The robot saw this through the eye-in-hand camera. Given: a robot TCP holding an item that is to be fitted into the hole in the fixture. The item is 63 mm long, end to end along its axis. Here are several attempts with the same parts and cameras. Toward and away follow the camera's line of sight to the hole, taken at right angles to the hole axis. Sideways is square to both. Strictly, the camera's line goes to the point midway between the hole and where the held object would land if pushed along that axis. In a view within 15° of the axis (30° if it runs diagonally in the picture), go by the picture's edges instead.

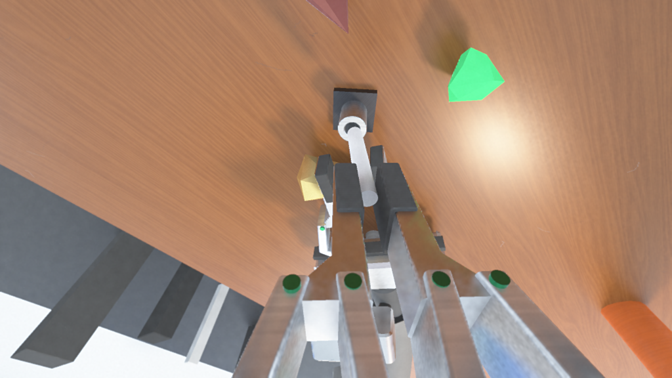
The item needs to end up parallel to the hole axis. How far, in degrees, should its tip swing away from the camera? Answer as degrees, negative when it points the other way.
-6
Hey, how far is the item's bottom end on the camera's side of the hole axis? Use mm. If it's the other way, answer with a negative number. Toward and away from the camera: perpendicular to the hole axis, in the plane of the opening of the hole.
7.4
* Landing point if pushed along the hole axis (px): (355, 120)
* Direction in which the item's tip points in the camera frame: [-0.03, -0.60, 0.80]

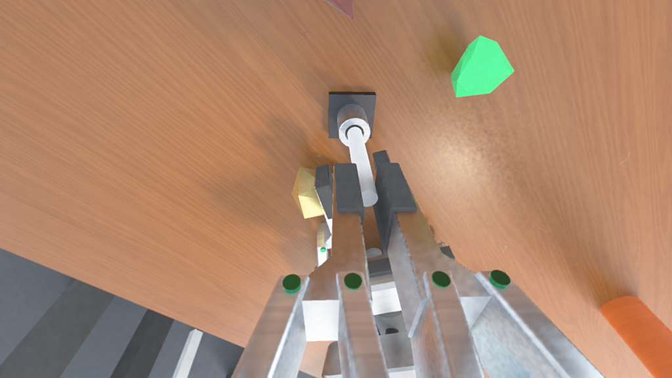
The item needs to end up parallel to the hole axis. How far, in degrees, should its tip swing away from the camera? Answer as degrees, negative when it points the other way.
0
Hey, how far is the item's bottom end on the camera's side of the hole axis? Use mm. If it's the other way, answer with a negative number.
0.0
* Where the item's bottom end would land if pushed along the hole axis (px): (354, 133)
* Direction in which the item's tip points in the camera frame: [-0.03, -0.60, 0.80]

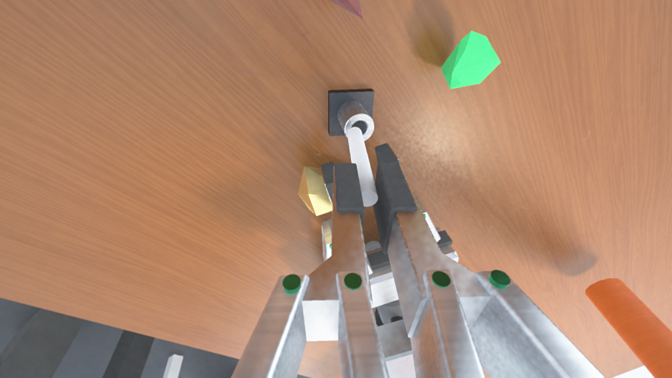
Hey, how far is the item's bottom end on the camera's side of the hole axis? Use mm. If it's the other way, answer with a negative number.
2.6
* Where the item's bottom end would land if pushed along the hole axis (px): (352, 129)
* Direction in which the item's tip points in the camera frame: [-0.03, -0.60, 0.80]
